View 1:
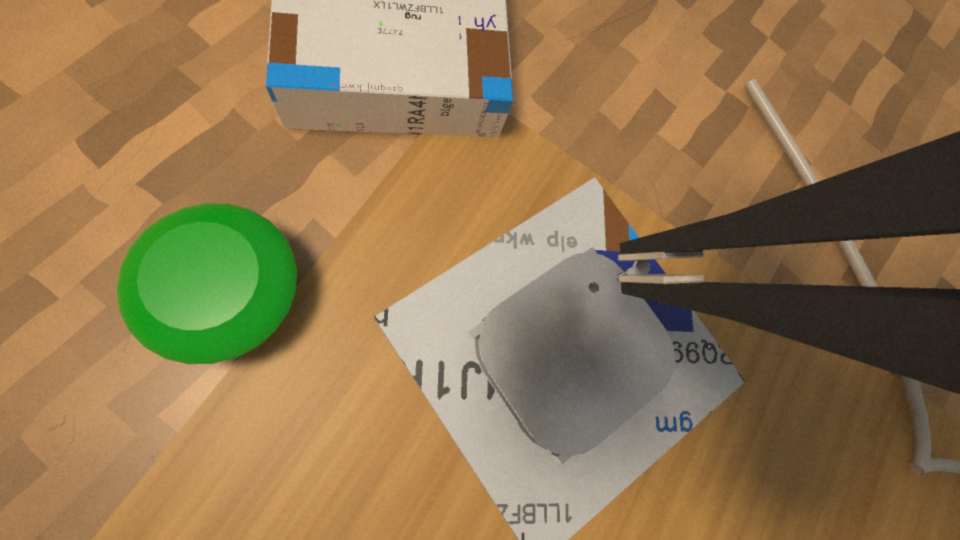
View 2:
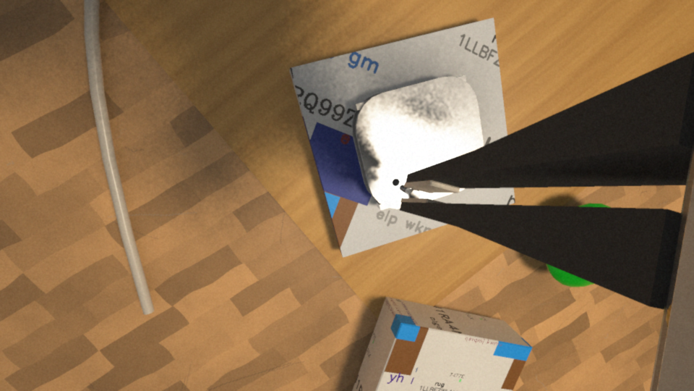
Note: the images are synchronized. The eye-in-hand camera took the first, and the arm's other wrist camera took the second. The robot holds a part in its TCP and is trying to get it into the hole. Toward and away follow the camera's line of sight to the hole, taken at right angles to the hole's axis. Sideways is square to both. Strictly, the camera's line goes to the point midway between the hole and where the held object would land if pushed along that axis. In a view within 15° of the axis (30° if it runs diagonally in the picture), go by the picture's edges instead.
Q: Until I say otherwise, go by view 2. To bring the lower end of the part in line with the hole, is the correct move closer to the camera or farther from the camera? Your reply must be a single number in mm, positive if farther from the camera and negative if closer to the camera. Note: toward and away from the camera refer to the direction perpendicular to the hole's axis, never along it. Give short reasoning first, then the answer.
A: View 2: tip at [402, 187], hole at [395, 182]
View 1: tip at [619, 277], hole at [593, 287]
Let g be the gap along the axis, d the offset away from view 2's camera, and s the offset downward in view 2
s ≈ 0.6 mm
In view 2 it looks 3.8 mm out along the axis: 0.37 g + 0.93 d = 3.8
In view 1 it looks 9.3 mm out along the axis: 0.44 g - 0.71 d + 0.55 s = 9.3
Solving: g = 16.4 mm, d = -2.5 mm
Final answer: 2.5
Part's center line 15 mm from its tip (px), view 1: [641, 267]
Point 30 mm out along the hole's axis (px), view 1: [631, 268]
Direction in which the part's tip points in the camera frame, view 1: [-0.17, 0.23, 0.96]
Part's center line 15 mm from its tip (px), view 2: [413, 194]
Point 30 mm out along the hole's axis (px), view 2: [417, 195]
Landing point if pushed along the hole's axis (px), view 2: [391, 181]
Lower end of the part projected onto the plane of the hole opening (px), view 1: [600, 287]
